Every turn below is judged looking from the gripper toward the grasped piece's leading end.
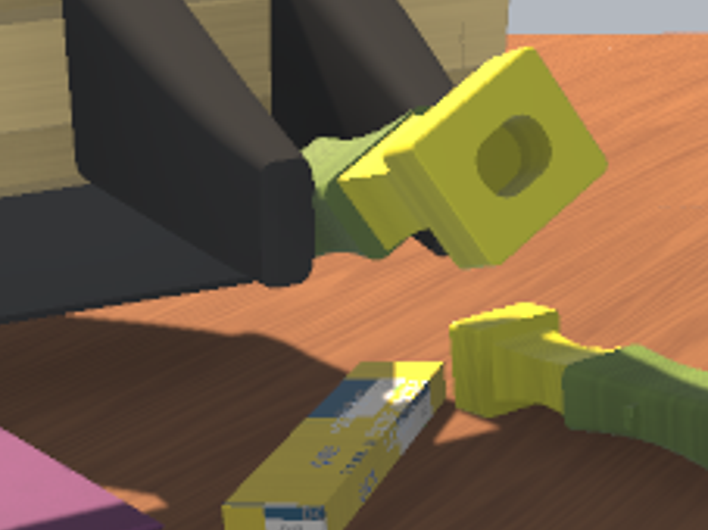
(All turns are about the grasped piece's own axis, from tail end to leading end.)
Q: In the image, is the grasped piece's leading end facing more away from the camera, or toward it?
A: Toward

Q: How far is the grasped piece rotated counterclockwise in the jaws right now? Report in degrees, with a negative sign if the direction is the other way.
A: -27.9

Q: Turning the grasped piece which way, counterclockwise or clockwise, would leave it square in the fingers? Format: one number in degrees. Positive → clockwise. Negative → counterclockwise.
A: -27.9
